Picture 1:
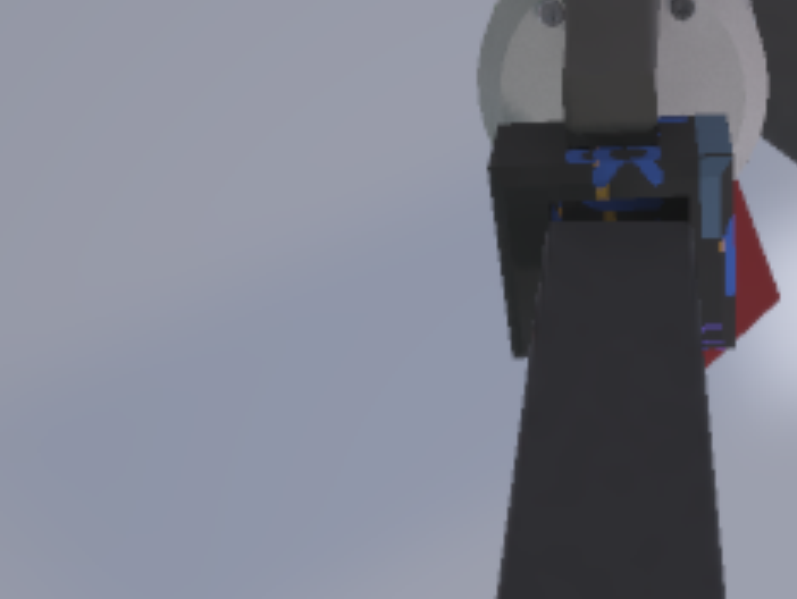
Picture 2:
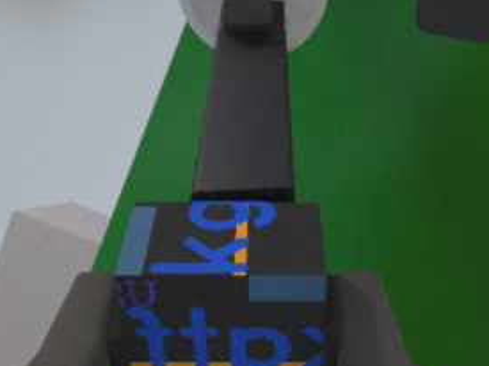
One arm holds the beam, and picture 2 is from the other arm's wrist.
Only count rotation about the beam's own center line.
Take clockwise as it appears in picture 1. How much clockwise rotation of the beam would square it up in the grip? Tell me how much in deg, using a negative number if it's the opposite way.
-3
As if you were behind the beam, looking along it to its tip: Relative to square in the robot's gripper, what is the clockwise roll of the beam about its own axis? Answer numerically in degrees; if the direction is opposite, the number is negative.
3
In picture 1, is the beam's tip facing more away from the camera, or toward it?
away
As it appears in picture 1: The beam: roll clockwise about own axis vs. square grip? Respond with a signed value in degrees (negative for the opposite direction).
3
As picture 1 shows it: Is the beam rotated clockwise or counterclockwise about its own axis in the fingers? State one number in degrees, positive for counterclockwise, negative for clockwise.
-3
